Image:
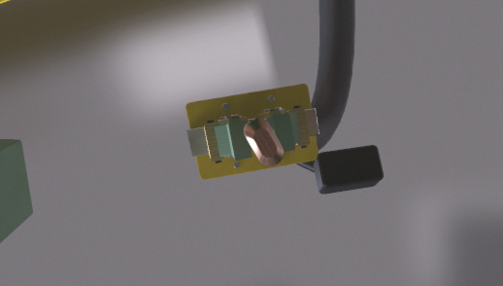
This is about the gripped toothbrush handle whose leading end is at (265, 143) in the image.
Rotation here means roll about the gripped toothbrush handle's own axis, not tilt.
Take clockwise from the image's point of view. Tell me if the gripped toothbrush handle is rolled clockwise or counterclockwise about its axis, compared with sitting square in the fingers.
Counterclockwise
